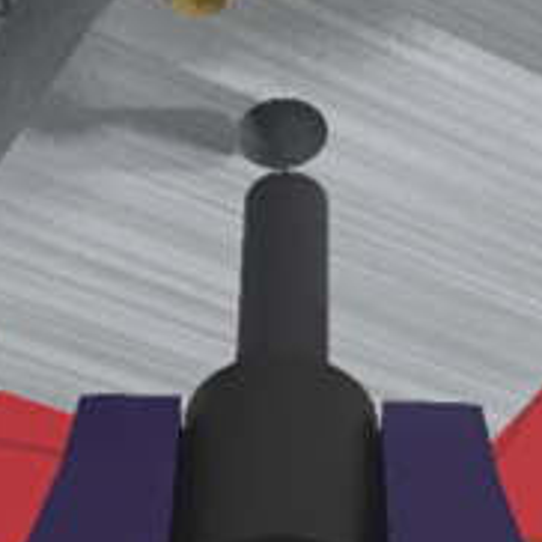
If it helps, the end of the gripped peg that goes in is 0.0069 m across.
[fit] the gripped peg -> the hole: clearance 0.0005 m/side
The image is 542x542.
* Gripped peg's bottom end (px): (286, 204)
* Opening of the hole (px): (281, 134)
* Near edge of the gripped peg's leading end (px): (282, 170)
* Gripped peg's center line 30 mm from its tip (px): (280, 463)
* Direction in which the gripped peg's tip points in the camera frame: [-0.03, -0.58, 0.81]
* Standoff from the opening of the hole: 9.0 mm
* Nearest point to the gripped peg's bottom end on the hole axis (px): (290, 204)
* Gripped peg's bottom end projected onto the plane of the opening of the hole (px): (278, 134)
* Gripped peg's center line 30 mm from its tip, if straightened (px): (320, 488)
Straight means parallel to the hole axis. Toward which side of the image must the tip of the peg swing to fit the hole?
Left
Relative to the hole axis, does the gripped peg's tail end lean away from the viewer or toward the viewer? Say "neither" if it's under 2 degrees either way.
Toward
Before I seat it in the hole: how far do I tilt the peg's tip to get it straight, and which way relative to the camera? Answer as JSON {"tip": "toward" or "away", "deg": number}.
{"tip": "toward", "deg": 6}
